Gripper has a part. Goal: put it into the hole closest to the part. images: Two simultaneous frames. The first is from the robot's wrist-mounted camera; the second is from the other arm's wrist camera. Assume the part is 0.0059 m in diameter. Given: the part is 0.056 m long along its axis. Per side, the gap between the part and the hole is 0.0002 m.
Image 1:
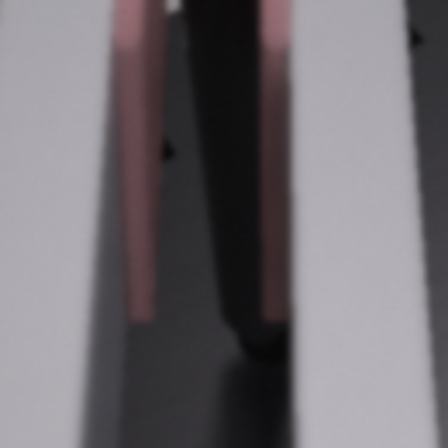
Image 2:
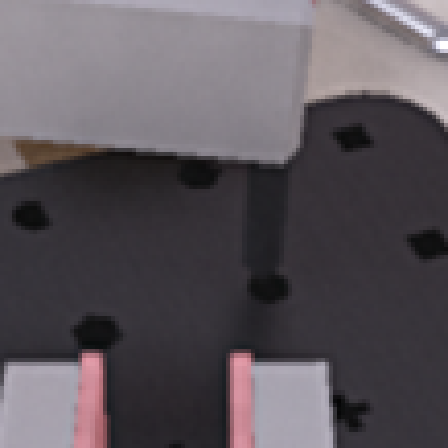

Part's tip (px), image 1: (261, 339)
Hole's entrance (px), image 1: (276, 334)
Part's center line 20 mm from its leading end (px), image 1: (239, 152)
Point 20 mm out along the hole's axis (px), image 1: (252, 144)
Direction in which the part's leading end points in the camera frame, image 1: [0.07, 0.80, 0.60]
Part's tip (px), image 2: (260, 276)
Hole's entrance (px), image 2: (268, 287)
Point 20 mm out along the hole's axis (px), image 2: (280, 178)
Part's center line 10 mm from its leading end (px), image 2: (264, 224)
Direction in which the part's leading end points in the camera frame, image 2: [-0.04, 0.65, 0.76]
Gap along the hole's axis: 0.8 mm
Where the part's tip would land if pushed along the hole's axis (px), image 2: (260, 281)
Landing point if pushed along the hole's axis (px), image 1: (262, 346)

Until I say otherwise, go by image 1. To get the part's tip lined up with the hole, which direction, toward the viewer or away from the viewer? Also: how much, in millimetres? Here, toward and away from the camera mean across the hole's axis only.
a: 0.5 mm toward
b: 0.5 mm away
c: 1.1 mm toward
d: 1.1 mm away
d

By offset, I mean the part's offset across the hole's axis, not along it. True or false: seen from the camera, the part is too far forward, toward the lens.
True
